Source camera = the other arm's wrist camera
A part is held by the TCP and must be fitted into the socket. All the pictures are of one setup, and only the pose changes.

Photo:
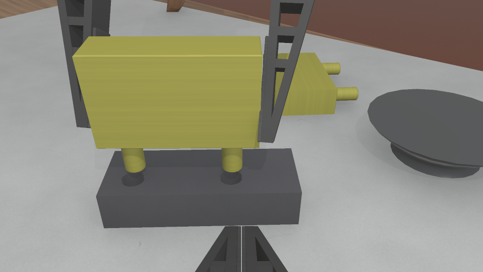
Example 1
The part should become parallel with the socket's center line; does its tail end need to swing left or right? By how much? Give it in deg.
right, 1 degree

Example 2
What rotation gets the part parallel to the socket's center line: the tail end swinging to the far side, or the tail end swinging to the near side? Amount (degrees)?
far side, 3 degrees

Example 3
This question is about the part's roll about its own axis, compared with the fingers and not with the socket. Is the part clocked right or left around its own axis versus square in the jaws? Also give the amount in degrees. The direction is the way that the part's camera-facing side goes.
right, 9 degrees
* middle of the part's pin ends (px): [184, 167]
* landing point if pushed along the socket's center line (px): [184, 172]

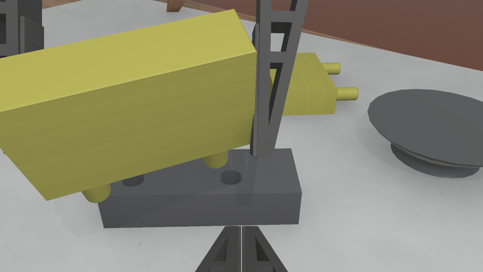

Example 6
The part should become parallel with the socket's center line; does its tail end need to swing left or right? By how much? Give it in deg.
right, 5 degrees

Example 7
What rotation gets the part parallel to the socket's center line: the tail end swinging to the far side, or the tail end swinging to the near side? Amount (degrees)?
far side, 21 degrees

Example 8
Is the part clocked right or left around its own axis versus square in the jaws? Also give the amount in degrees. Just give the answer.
right, 18 degrees
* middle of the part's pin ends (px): [158, 175]
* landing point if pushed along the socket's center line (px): [164, 217]

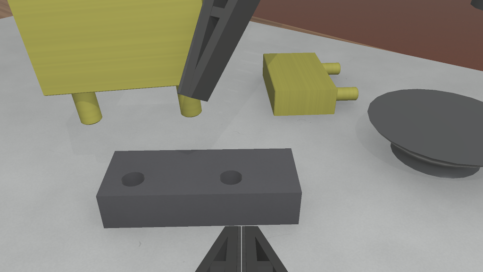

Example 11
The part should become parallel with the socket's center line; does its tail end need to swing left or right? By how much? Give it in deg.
right, 5 degrees

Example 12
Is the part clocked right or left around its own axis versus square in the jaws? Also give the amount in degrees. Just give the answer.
right, 29 degrees
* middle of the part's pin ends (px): [141, 116]
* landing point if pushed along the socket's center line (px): [148, 164]

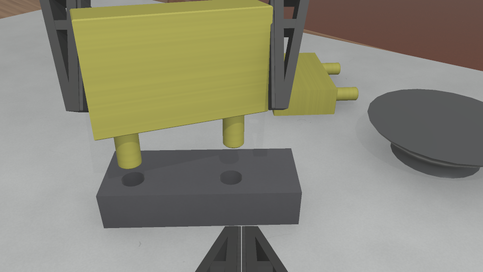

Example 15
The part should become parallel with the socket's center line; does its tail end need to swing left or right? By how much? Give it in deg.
left, 1 degree

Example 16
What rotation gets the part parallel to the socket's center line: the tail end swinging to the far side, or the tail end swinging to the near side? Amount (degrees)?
near side, 4 degrees

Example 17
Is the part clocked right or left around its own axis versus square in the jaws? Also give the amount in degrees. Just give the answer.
right, 21 degrees
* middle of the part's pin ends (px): [184, 153]
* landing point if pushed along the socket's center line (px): [187, 186]

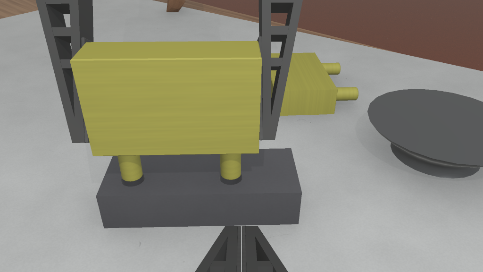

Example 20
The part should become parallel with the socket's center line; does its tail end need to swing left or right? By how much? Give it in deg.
0 degrees

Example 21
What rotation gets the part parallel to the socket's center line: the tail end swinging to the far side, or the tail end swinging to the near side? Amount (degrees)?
0 degrees

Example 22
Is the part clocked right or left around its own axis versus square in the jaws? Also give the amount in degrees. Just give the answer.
0 degrees
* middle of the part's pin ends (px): [181, 175]
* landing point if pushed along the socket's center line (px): [182, 178]

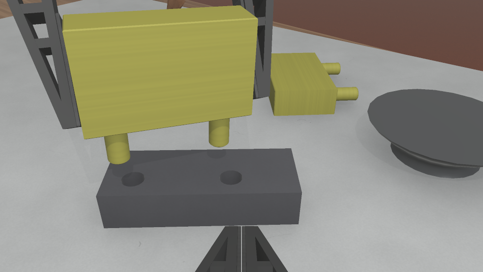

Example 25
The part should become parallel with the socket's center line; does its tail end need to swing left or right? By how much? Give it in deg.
left, 2 degrees

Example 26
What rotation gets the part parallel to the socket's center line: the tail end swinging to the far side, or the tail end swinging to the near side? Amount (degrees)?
far side, 1 degree

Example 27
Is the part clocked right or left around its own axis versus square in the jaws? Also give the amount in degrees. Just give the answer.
right, 1 degree
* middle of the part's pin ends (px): [171, 150]
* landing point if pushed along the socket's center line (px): [173, 174]

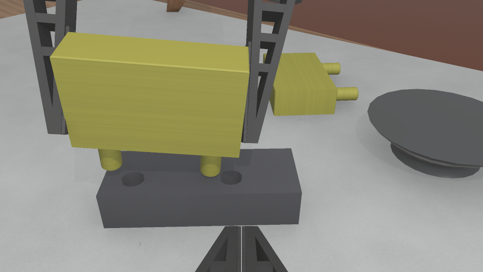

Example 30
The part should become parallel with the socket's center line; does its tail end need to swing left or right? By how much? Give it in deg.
left, 3 degrees

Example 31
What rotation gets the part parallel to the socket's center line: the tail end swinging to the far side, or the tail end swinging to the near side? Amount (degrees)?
far side, 9 degrees

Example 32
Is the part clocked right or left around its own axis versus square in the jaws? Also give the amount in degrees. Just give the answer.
left, 5 degrees
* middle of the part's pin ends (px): [161, 167]
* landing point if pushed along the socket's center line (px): [162, 174]

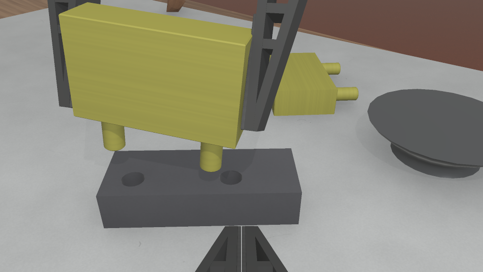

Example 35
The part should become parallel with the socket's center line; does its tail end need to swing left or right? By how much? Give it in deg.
left, 5 degrees

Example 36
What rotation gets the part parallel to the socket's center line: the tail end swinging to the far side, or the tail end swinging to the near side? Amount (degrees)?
far side, 1 degree

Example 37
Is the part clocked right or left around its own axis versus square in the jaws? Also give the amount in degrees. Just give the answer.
right, 4 degrees
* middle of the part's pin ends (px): [161, 156]
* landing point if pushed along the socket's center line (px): [164, 178]
